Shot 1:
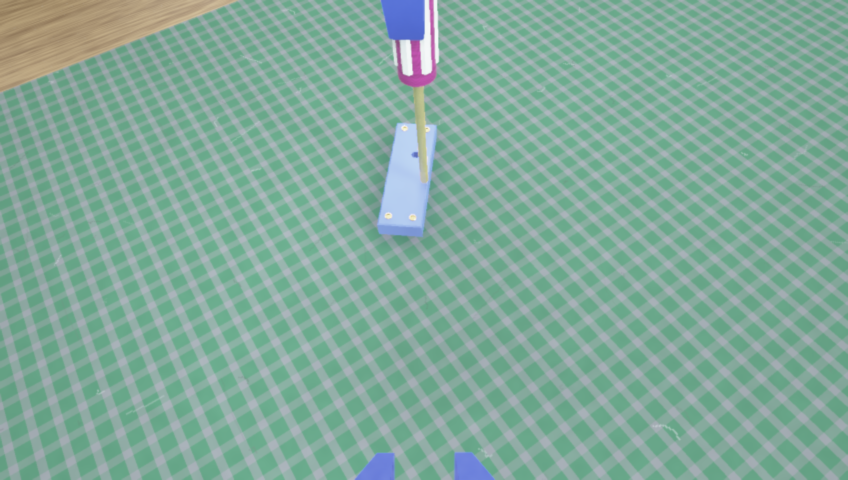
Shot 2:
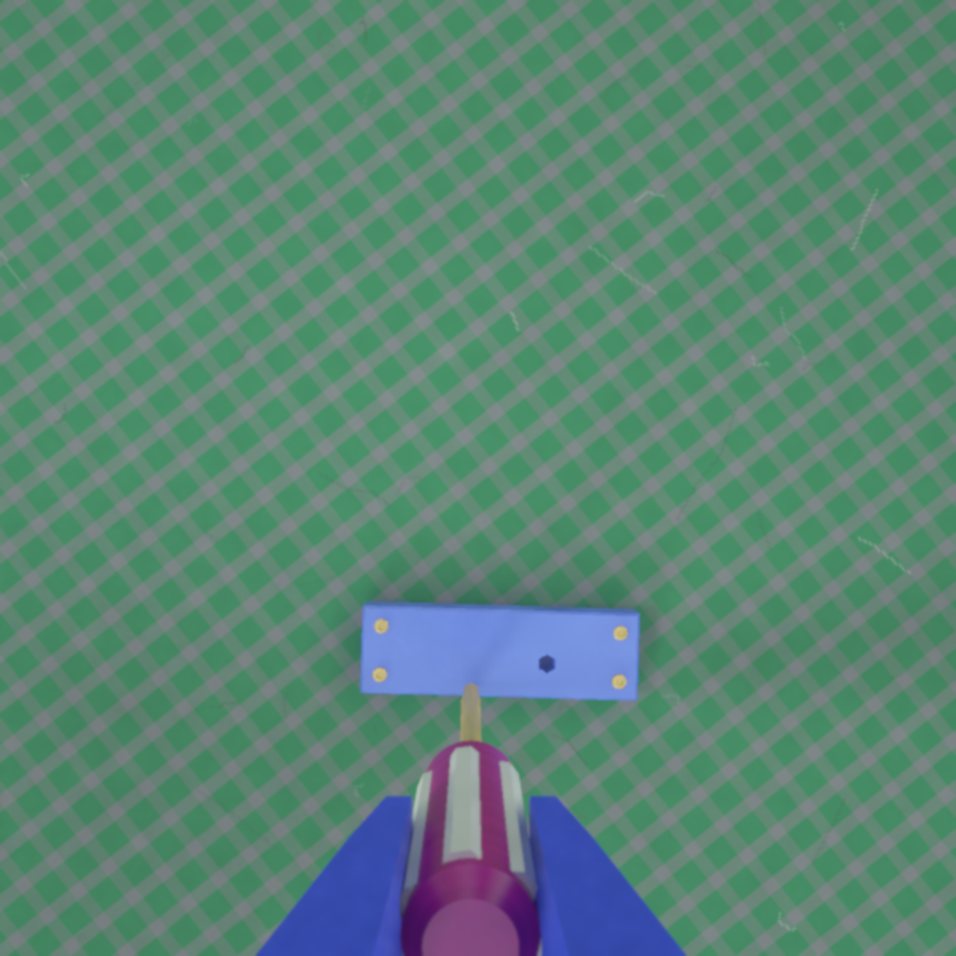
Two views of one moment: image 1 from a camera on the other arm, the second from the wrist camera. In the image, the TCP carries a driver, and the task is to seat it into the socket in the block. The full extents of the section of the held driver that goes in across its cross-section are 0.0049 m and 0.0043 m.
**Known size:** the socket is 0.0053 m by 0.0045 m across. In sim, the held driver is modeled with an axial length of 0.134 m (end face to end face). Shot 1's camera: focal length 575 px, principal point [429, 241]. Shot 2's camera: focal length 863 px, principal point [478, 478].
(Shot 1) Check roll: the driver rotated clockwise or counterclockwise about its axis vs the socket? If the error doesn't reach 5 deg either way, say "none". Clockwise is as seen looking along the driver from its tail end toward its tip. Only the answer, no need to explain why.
none
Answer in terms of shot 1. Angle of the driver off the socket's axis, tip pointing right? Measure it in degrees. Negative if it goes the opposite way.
0
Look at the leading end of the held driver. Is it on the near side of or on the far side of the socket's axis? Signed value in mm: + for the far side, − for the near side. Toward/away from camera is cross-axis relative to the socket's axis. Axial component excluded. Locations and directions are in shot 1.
-22.3
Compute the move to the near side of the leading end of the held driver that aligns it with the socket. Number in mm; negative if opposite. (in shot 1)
-22.3
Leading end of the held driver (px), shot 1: [424, 180]
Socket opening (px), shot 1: [415, 154]
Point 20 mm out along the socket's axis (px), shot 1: [413, 130]
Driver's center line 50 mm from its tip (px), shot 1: [420, 116]
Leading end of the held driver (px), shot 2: [470, 690]
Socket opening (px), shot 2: [547, 663]
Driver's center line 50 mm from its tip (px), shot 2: [470, 744]
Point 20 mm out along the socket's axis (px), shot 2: [553, 679]
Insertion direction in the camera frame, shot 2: [-0.01, 0.01, 1.00]
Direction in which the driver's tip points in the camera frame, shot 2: [-0.01, 0.01, 1.00]
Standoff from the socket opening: 1.8 mm
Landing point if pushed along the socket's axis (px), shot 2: [470, 689]
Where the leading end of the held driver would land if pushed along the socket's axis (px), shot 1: [424, 182]
